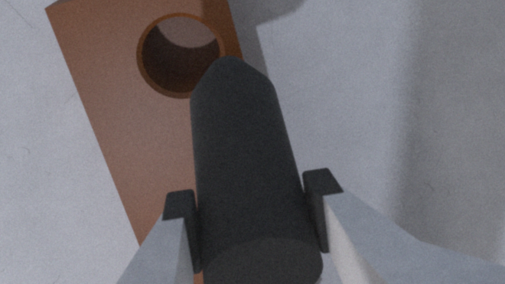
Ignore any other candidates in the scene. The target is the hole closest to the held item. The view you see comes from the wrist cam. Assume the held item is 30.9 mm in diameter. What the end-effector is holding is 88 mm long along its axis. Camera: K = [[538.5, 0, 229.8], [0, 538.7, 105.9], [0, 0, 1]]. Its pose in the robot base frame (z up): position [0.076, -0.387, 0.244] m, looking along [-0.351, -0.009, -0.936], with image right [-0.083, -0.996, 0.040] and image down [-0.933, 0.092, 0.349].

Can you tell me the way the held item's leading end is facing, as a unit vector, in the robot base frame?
[0.34, 0.04, -0.94]
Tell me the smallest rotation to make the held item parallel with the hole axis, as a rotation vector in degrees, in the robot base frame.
[-2, 20, 0]
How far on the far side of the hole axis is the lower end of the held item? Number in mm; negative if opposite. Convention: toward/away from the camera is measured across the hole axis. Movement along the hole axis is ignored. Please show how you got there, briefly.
Leading end at [227, 71], hole at [180, 57]
Gap along the axis ≈ 10.7 mm
Pushed straight in, it lands at [226, 63]
Its miss has a component of 5.2 px away from the camera
Scale that way ≈ 2.45 px/mm
Offset = 5.2 / 2.45 = 2.1 mm
Answer: 2.1
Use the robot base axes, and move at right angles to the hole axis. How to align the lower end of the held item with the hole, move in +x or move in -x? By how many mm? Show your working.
Move right ≈ -18.2 mm, along [-0.12, -0.99, 0.00]
Move away from the camera ≈ -2.1 mm, along [-0.99, 0.12, 0.00]
x: -18.2 × -0.12 + -2.1 × -0.99 = 4.3 mm
Answer: +x, 4.3 mm
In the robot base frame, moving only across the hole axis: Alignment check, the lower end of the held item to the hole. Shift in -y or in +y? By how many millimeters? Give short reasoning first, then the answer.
Move right ≈ -18.2 mm, along [-0.12, -0.99, 0.00]
Move away from the camera ≈ -2.1 mm, along [-0.99, 0.12, 0.00]
y: -18.2 × -0.99 + -2.1 × 0.12 = 17.8 mm
Answer: +y, 17.8 mm
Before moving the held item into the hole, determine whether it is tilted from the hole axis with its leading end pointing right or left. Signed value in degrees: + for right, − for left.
-5
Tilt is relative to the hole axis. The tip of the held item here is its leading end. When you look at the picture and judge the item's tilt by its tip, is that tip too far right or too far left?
The tip is too far left.
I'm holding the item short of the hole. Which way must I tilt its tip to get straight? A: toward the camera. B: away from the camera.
B
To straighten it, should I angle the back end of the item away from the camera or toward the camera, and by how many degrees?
Toward the camera, 20 degrees
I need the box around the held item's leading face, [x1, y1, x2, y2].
[209, 55, 246, 86]
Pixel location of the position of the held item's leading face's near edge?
[229, 55]
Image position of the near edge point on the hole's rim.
[181, 17]
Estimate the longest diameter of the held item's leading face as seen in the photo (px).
38 px
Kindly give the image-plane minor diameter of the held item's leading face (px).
30 px
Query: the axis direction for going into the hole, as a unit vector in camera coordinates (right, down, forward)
[-0.04, -0.35, 0.94]
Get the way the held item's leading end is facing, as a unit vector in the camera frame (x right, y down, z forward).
[-0.11, -0.64, 0.76]
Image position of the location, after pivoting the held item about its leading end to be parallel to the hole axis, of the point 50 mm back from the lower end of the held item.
[234, 120]
